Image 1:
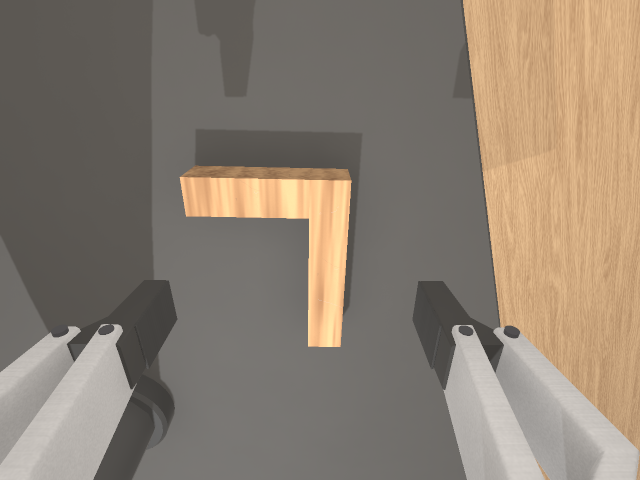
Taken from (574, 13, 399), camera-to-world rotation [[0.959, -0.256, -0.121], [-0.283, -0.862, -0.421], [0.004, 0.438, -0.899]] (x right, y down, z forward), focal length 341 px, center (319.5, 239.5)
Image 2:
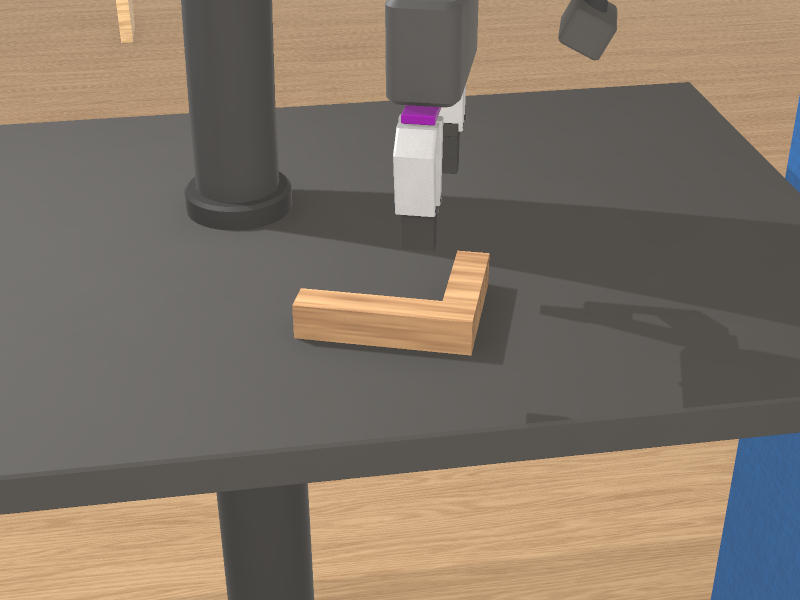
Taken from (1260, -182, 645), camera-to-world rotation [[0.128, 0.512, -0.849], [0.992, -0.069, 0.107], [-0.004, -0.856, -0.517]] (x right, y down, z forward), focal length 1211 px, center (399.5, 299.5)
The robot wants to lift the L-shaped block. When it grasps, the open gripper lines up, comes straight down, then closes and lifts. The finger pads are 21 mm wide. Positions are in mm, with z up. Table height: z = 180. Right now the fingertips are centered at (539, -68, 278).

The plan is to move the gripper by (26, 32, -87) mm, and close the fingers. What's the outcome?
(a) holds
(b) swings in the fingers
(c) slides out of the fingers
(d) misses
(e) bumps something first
e

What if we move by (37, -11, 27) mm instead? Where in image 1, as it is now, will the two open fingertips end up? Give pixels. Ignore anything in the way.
(252, 344) and (541, 345)

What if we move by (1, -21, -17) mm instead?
(206, 312) and (414, 313)

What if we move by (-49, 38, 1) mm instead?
(14, 255) and (276, 256)
